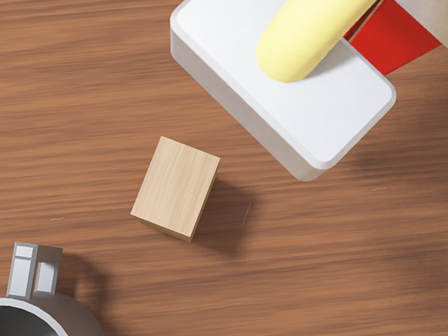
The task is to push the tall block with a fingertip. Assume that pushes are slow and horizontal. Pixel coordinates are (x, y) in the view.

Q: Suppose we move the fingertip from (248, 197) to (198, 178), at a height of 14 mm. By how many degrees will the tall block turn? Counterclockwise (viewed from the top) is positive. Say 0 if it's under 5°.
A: 31
